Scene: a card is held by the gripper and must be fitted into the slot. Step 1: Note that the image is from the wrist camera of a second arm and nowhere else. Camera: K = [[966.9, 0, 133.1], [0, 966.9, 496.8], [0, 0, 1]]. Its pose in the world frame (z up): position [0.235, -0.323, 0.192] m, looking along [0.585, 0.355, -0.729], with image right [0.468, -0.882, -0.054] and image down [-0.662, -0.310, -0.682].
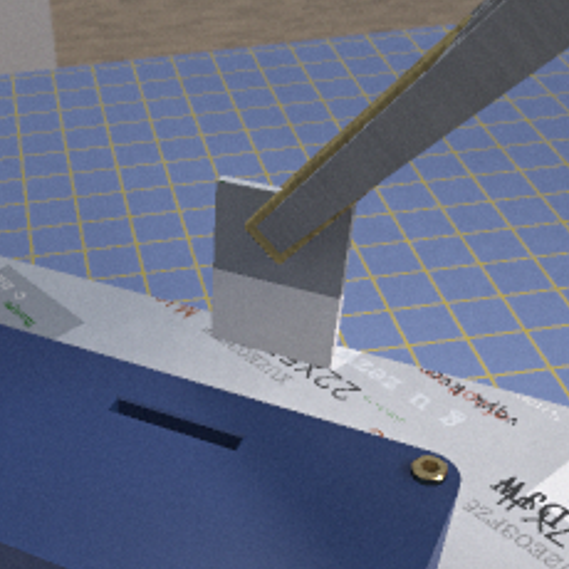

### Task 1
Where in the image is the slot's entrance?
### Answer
(173, 421)
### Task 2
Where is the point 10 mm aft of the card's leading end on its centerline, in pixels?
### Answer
(275, 305)
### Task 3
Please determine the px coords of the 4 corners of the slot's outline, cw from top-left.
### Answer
(116, 396), (242, 435), (234, 448), (107, 407)
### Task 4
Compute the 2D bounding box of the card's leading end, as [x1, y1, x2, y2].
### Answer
[210, 331, 333, 370]
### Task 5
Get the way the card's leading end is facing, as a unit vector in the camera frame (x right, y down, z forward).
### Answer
[0.03, 0.72, 0.69]
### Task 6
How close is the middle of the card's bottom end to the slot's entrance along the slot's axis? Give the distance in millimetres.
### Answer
3.1 mm
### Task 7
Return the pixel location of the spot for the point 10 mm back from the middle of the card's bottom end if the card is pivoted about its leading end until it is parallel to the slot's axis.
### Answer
(273, 306)
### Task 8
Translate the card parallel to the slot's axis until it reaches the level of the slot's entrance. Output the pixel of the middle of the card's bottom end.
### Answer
(270, 363)
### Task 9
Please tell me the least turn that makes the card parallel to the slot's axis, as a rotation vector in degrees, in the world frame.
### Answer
[0, -3, 0]
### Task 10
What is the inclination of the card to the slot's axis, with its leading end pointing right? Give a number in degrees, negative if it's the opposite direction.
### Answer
-1.3
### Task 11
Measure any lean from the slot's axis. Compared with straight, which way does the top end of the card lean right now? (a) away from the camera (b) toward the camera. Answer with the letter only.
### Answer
a
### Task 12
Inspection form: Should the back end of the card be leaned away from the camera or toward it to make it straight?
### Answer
The back end should be leaned 3.1° toward the camera.
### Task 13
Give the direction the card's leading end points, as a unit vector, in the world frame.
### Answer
[-0.06, 0.00, -1.00]
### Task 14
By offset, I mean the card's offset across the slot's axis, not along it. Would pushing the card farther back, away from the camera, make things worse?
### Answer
Yes
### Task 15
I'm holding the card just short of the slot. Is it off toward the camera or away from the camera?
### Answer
It's off away from the camera.
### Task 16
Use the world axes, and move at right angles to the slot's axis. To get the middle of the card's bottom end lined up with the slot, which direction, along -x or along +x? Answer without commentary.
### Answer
-x
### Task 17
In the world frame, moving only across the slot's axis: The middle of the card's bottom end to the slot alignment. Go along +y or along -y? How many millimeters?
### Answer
9.5 mm +y
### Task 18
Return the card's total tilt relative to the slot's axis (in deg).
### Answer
3.3
